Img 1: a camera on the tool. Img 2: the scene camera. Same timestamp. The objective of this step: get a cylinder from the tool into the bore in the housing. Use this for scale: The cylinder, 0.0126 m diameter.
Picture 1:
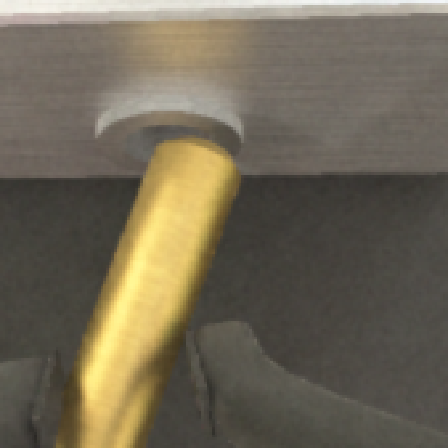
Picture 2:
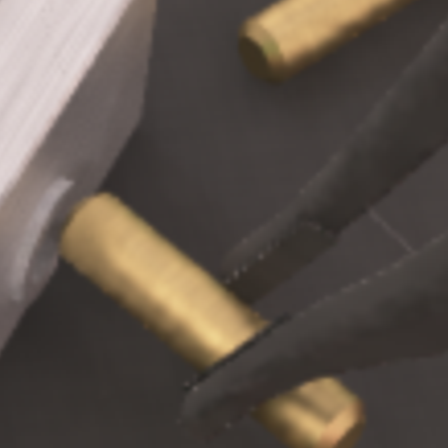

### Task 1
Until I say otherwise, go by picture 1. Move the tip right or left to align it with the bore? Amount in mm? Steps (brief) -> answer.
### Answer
Tip at (202, 152), bore at (168, 145)
Gap along the axis ≈ 2.4 mm
Pushed straight in, it lands at (202, 136)
Its miss has a component of 33.6 px right
Scale that way ≈ 7.18 px/mm
Offset = 33.6 / 7.18 = 4.7 mm
Final answer: left, 4.7 mm
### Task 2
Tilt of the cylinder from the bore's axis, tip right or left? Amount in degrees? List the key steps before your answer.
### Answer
Tip at (202, 152)
30 mm back along its center line: (127, 354)
If it were straight, that would be at (200, 366)
The difference has a component of 72.8 px left
At about 7.59 px/mm, that's 72.8 / 7.59 = 9.6 mm
Its rear end leans asin(9.6 / 30) = 19° that way, so its tip points right
Final answer: right, 19 degrees
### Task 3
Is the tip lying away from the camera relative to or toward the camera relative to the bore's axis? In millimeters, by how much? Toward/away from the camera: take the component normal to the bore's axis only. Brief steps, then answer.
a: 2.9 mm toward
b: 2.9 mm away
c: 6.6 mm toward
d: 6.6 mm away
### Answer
Picture 1: tip at (202, 152), bore at (168, 145)
Picture 2: tip at (78, 218), bore at (50, 244)
Let g be the gap along the axis, d the offset away from picture 1's camera, and s the offset to the right in picture 1
s ≈ 4.7 mm
In picture 1 it looks 0.9 mm out along the axis: 0.91 g + 0.42 d - 0.01 s = 0.9
In picture 2 it looks -5.5 mm across the axis (down is positive): 0.59 d - 0.8 s = -5.5
Solving: g = 2.4 mm, d = -2.9 mm
Final answer: a
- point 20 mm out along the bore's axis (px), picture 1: (166, 281)
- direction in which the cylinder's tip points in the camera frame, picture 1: [0.34, -0.93, 0.15]
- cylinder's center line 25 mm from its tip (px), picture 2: (192, 313)
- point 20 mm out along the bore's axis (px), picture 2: (164, 293)
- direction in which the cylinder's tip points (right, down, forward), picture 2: [-0.71, -0.50, 0.50]
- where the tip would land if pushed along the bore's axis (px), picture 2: (64, 212)
